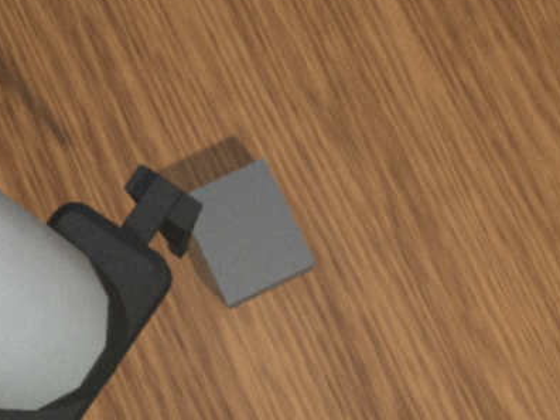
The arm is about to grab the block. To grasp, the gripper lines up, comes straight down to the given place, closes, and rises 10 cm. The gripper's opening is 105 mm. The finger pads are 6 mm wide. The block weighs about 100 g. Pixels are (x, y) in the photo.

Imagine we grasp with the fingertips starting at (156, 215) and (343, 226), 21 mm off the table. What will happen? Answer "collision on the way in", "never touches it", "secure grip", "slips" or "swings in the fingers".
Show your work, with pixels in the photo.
Way in: clear.
The fingers overlap it by 11 mm from their tips.
Width at the pads: 61 mm
Once gripped, the pads press on it about 25° from head-on.
Weight: about 100 g
Center of mass: (246, 235), 8 mm horizontally from the middle of where it's gripped
The pads can hold that.
Answer: secure grip
